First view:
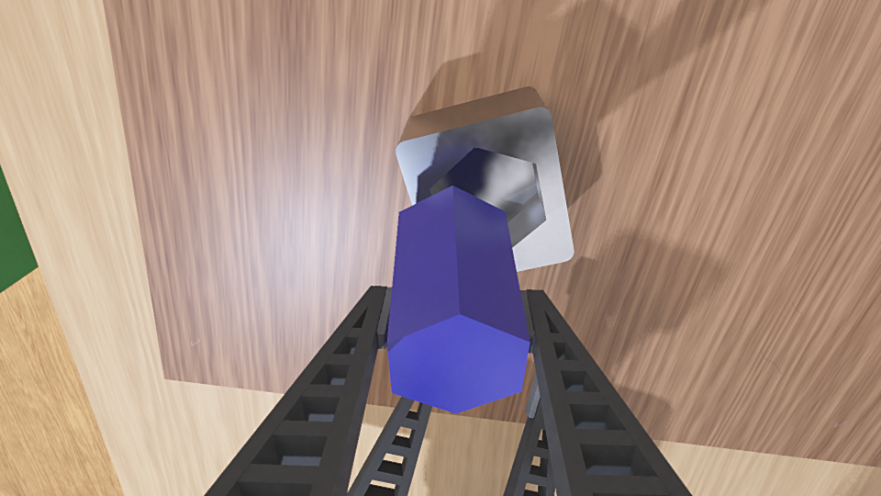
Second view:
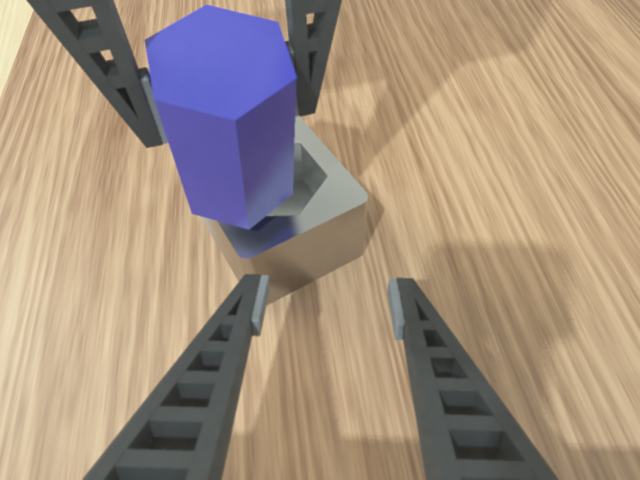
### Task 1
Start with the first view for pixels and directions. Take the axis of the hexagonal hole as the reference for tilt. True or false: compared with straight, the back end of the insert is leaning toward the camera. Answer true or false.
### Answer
false

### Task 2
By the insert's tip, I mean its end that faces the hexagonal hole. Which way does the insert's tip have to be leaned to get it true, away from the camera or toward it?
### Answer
Away

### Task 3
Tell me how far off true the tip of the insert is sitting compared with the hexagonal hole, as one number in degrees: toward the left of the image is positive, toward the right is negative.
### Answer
2°

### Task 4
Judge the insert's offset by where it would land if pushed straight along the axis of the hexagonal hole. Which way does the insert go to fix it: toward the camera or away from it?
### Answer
Toward the camera, 6 mm.

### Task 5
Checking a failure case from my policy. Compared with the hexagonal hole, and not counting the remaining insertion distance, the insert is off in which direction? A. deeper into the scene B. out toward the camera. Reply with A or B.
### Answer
A

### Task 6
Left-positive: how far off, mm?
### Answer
12 mm

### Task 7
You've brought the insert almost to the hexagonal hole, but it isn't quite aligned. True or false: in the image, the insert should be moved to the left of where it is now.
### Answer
False

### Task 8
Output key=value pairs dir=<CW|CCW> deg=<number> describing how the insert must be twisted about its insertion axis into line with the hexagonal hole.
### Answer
dir=CCW deg=15

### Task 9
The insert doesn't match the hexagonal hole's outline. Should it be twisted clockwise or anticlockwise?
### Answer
anticlockwise

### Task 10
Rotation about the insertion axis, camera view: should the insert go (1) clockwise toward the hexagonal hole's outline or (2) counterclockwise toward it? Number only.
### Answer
2
